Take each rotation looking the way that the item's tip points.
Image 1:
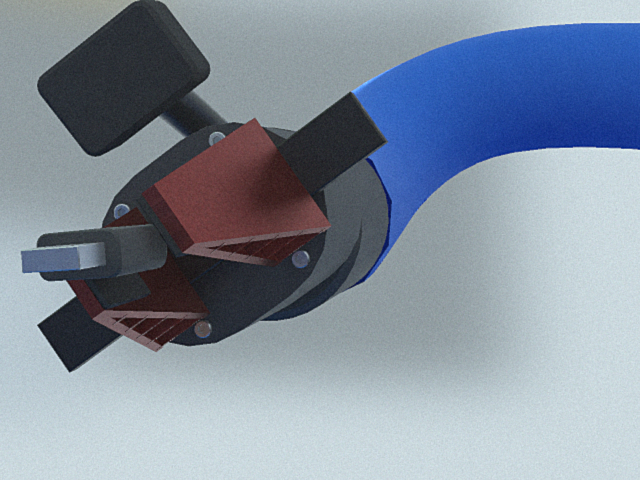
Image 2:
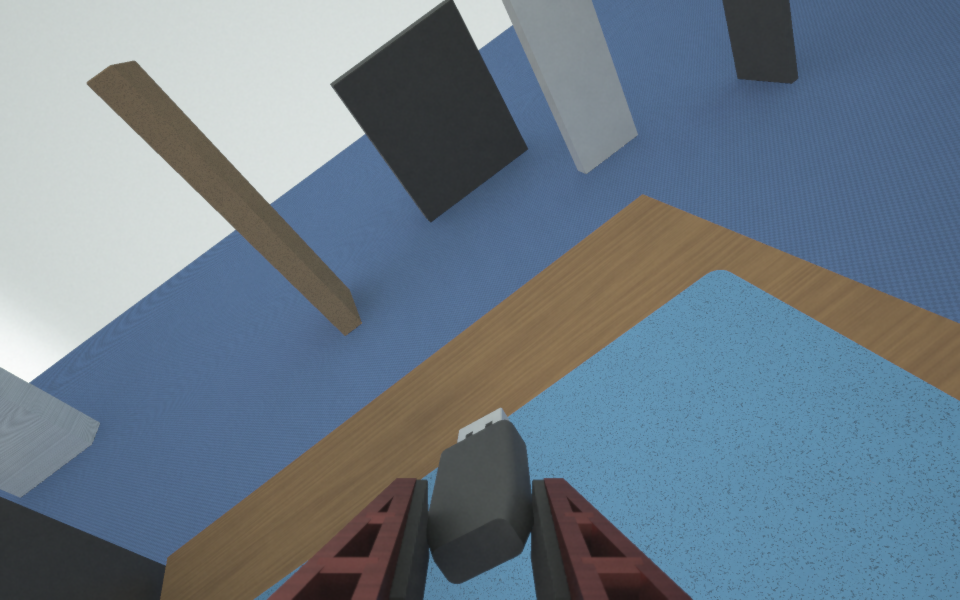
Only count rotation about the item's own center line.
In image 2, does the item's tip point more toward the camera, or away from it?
Away
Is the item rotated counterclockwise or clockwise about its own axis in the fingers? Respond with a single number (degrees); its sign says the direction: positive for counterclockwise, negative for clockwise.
+31
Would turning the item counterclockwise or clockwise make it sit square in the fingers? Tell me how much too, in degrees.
31 degrees clockwise
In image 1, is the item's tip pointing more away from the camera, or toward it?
Toward
